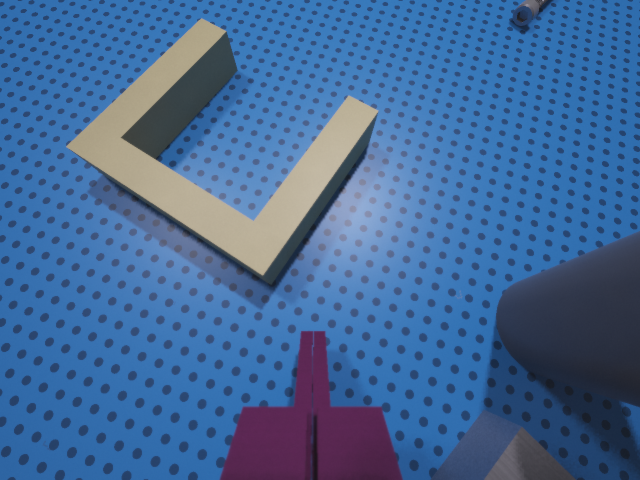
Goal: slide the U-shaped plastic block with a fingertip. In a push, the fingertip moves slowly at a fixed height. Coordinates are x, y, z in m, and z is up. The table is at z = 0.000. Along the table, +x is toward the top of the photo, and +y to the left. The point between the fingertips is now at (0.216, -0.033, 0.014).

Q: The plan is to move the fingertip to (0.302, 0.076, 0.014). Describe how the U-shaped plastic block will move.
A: It slides along with almost no turn.

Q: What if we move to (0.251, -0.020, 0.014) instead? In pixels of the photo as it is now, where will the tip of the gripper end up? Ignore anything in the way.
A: (281, 269)
